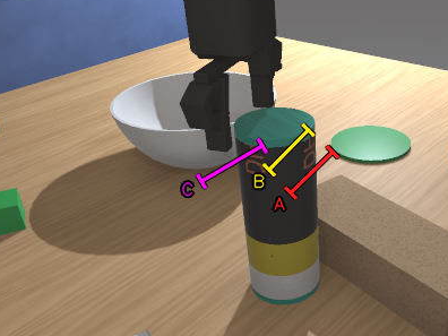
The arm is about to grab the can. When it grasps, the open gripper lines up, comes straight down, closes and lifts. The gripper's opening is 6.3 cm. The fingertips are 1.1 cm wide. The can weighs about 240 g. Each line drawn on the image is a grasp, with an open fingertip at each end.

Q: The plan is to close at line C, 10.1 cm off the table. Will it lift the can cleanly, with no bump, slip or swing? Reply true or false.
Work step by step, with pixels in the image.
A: Open fingertips: (201, 181) and (262, 145)
Way in: clear.
The fingers overlap it by 3.3 cm from their tips.
They meet a corner or a slope.
That's too steep for friction to hold.
Answer: false
